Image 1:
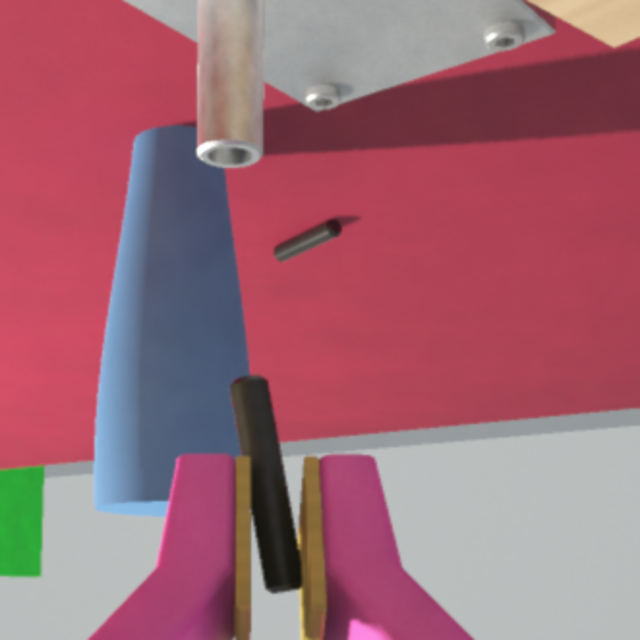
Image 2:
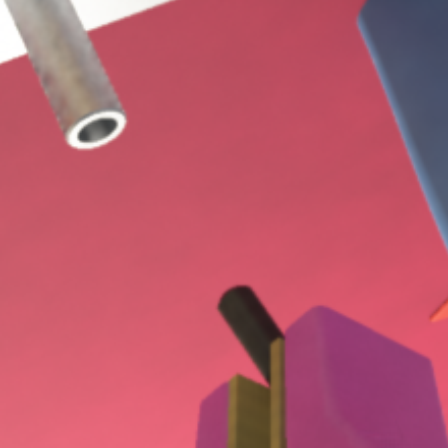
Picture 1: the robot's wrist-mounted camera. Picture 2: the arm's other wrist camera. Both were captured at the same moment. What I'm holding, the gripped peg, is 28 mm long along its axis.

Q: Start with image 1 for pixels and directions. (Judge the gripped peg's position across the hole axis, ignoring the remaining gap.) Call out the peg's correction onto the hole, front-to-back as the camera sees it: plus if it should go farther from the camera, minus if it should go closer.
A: -7.1 mm
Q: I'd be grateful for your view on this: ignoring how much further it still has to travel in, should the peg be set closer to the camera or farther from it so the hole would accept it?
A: closer
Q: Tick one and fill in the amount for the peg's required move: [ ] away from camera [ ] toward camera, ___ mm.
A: Toward camera, 7.1 mm
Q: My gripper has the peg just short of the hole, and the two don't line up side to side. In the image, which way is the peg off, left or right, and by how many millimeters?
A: Right, 2.4 mm
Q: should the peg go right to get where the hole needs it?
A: no
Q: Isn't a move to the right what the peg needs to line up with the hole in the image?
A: No
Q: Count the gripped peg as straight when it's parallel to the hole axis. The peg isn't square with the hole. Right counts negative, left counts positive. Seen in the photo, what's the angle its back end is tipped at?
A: -10°
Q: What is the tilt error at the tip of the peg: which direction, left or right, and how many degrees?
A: Left, 10°
